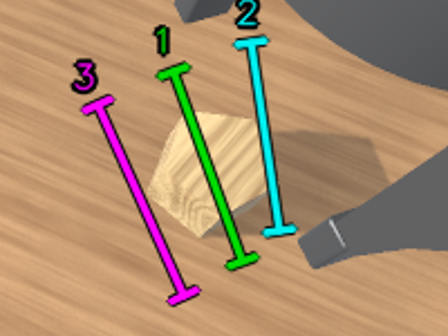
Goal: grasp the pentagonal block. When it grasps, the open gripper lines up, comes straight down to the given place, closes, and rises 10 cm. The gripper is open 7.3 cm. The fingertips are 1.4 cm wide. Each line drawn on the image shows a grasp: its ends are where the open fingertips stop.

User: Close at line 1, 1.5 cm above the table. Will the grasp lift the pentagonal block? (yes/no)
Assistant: yes
